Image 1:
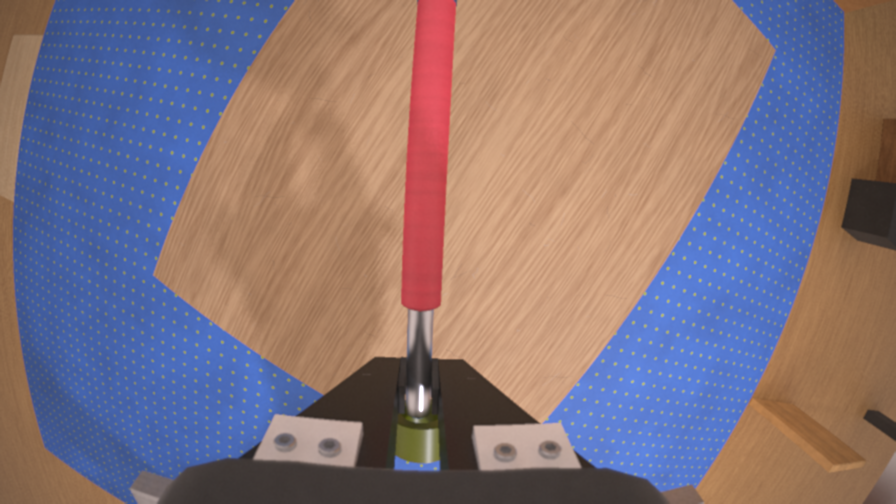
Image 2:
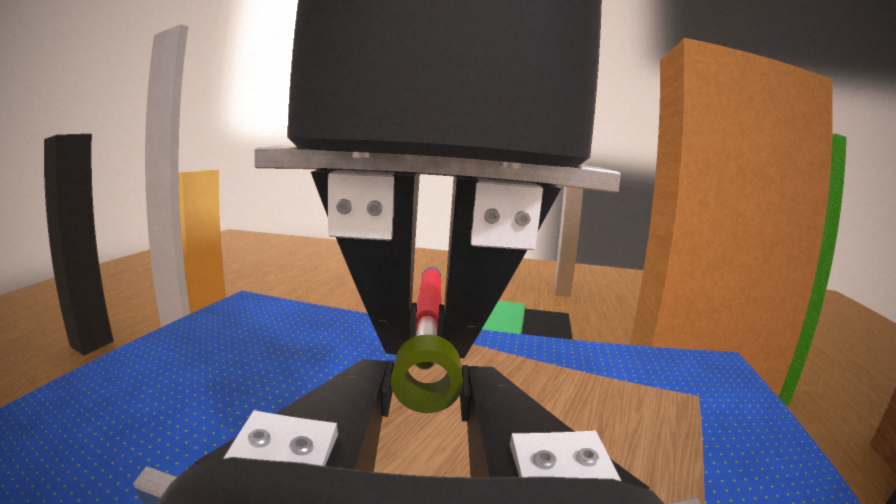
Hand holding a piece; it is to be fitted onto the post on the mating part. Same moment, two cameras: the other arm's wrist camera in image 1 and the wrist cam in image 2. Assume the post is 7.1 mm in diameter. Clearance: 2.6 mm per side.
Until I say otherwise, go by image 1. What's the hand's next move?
It's lined up and straight, so guide it straight on.
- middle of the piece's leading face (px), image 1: (421, 412)
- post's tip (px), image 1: (418, 413)
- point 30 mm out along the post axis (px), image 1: (416, 490)
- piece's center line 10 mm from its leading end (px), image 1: (421, 440)
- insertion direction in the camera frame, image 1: [0.05, -0.99, -0.12]
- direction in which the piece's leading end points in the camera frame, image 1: [0.05, -0.99, -0.12]
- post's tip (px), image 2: (424, 360)
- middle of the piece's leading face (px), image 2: (427, 364)
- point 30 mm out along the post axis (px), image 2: (420, 413)
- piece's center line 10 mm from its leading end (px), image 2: (427, 379)
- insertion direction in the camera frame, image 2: [-0.04, -0.15, 0.99]
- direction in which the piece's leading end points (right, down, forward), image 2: [-0.04, -0.15, 0.99]
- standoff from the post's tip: 0 mm
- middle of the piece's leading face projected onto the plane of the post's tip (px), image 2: (427, 364)
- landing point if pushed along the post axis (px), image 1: (421, 411)
